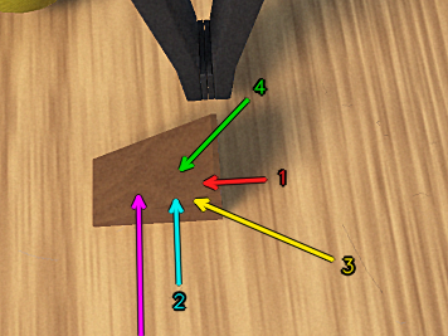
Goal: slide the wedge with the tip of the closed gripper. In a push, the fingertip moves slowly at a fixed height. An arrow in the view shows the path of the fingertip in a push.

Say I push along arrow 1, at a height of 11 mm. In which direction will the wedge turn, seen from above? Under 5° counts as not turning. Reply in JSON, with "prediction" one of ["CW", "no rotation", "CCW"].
{"prediction": "no rotation"}
